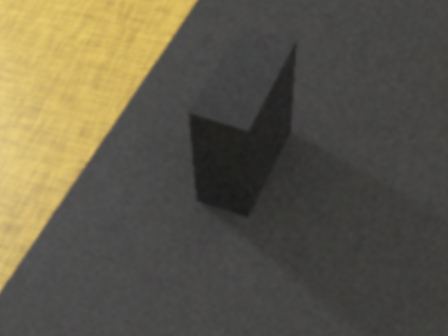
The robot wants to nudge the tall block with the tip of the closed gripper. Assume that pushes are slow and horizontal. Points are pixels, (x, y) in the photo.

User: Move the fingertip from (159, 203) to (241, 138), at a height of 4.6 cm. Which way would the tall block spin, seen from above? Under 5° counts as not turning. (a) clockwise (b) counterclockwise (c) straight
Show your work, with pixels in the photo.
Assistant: In the photo, it goes mostly right.
The center of mass is at (244, 122). Projected to the push's height, it's at (244, 98).
The push's line passes below the center of mass.
Pushing right, below the center of mass, turns it counterclockwise.
Answer: b
